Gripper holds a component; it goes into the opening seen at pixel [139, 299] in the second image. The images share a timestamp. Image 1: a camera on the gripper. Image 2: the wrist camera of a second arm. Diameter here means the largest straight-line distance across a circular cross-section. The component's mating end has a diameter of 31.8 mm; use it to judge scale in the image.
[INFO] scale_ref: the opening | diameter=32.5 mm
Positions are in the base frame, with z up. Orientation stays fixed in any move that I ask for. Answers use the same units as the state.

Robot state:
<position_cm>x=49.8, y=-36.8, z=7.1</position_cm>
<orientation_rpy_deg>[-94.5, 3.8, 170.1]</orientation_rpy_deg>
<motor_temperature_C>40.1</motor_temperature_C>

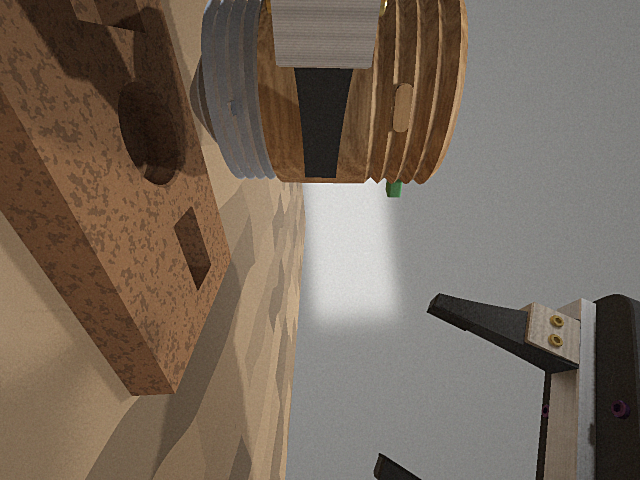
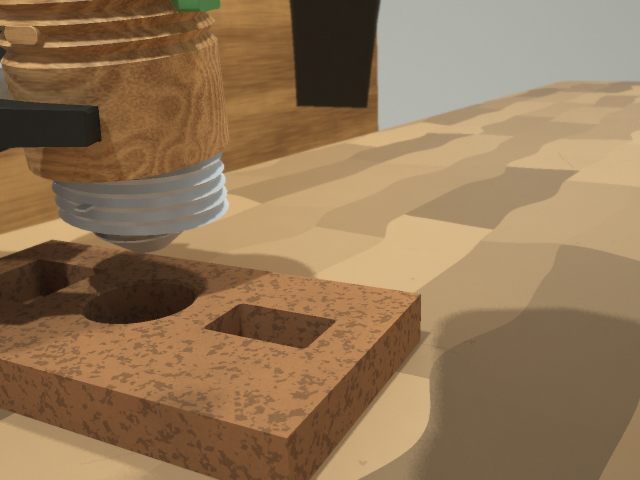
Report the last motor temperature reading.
40.1 C
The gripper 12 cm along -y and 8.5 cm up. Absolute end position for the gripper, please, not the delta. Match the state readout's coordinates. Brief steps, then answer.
Now at x=49.8, y=-36.8, z=7.1
Move by x=0.0, y=-12.0, z=8.5
x: 49.8 + 0.0 = 49.8
y: -36.8 - 12.0 = -48.8
z: 7.1 + 8.5 = 15.6
Answer: x=49.8, y=-48.8, z=15.6
